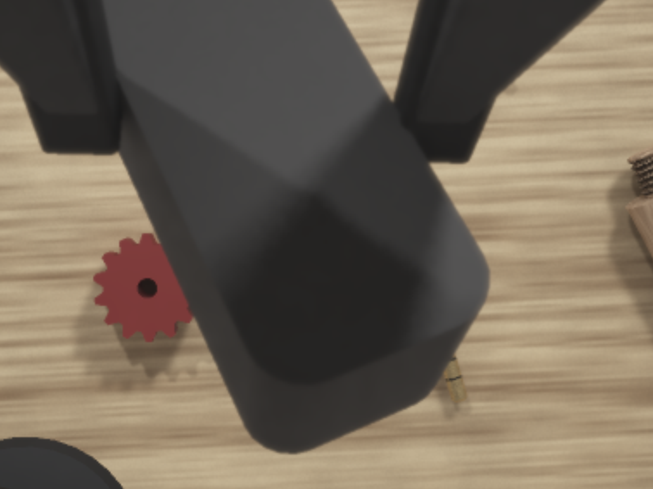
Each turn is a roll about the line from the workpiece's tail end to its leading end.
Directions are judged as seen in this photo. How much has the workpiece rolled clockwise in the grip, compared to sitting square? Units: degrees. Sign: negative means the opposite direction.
-25.5

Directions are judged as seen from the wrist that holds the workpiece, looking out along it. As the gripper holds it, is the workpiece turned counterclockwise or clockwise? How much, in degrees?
25.5 degrees counterclockwise

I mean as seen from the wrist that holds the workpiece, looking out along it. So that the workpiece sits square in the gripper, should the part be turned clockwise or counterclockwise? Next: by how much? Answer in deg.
25.5 degrees clockwise

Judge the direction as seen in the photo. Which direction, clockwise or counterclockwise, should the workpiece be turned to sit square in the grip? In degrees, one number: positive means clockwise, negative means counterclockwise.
25.5

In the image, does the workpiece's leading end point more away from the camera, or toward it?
away
